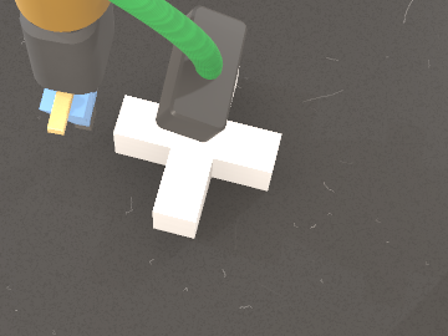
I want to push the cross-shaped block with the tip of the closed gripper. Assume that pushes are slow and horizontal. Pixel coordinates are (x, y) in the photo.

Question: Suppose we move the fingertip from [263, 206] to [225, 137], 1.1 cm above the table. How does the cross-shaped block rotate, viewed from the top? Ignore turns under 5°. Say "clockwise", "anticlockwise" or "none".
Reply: anticlockwise

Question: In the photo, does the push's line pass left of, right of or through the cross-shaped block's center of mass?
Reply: Right of it

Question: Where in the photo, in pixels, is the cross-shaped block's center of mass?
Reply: [196, 143]

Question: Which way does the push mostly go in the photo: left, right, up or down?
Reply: up
